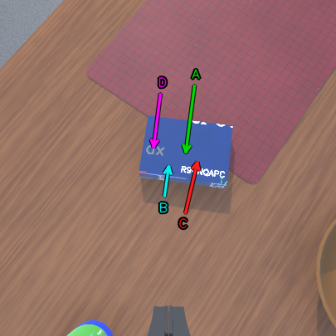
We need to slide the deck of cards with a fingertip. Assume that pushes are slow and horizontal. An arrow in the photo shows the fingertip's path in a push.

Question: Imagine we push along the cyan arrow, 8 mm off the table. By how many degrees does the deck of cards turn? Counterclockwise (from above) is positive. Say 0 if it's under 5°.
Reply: -10
